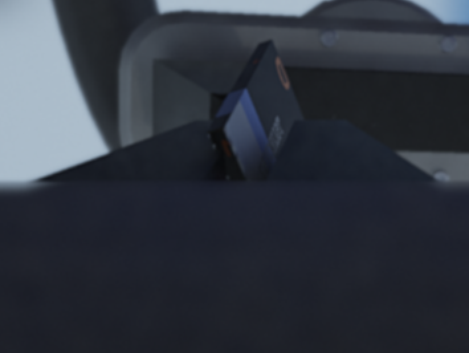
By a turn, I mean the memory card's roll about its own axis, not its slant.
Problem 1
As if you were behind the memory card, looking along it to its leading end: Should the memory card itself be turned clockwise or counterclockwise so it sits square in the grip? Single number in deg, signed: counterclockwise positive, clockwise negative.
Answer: -18

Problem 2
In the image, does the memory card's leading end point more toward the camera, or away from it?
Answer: Away

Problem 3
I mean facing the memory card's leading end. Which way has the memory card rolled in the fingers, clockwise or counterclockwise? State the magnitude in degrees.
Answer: Clockwise, 18°

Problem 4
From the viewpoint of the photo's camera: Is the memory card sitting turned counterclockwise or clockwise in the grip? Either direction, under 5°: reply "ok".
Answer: Counterclockwise
